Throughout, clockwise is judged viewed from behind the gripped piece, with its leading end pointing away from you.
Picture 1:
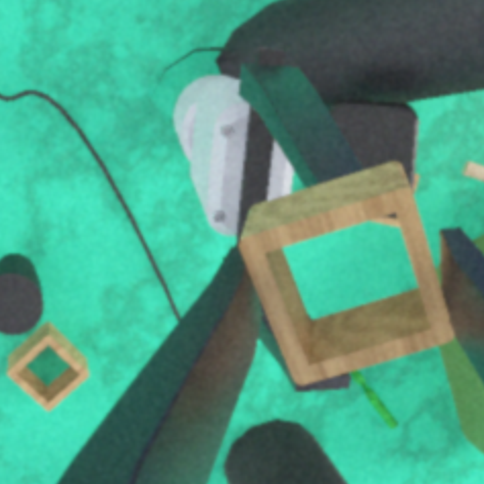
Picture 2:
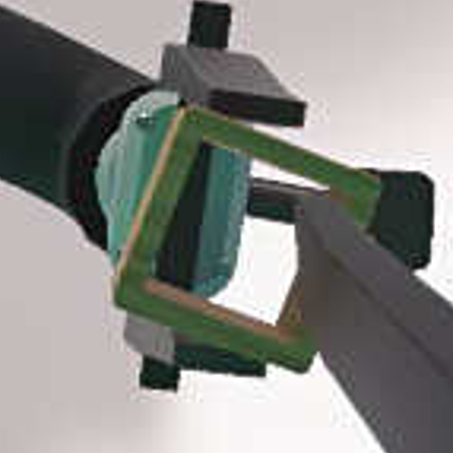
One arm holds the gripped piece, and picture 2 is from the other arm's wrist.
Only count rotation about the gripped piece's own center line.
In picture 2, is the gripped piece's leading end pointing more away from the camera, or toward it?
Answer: toward

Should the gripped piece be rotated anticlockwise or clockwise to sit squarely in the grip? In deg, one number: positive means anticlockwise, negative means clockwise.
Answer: -13.1

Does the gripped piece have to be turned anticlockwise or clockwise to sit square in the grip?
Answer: clockwise
